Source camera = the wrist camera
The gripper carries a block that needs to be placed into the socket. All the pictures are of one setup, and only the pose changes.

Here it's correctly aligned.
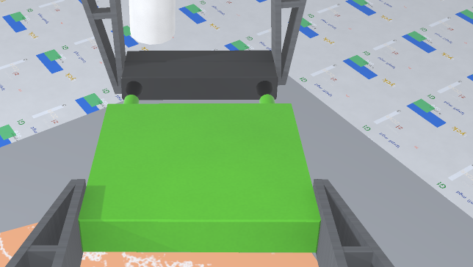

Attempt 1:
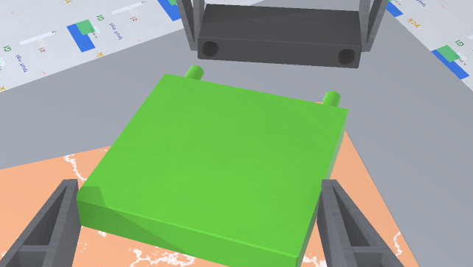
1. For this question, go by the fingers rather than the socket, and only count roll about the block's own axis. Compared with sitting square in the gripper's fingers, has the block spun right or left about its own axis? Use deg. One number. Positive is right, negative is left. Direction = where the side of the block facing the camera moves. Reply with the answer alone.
0

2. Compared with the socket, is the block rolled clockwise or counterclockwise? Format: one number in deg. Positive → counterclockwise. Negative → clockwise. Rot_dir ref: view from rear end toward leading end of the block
0

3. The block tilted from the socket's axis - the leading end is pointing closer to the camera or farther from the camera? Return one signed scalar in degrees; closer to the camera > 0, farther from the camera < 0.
0

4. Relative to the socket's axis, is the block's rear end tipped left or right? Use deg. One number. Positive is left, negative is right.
13

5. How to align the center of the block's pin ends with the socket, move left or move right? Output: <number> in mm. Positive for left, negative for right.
-4

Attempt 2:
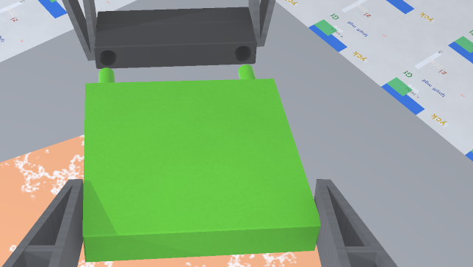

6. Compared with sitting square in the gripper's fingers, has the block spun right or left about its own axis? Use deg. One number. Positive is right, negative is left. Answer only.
3

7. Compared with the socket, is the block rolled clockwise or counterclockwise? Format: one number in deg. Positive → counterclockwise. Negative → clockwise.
-3

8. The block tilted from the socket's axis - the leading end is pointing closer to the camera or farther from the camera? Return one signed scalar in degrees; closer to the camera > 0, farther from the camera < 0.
1

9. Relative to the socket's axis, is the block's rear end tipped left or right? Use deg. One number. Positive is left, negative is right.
-3

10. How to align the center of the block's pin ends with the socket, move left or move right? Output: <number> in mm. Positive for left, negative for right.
0

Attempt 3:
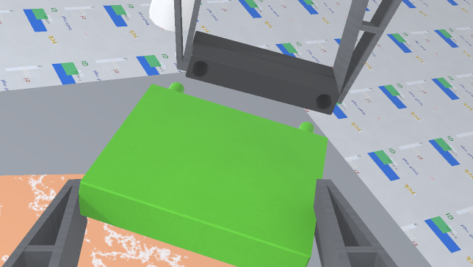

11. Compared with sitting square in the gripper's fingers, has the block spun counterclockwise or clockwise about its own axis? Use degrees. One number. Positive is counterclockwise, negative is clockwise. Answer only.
-13

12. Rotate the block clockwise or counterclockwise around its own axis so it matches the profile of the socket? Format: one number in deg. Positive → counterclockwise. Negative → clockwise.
-2

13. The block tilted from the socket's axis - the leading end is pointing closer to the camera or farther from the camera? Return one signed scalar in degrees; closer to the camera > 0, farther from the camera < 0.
-2

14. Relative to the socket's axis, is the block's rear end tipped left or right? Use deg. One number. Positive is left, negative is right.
9

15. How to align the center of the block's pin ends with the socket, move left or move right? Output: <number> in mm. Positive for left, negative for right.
-8
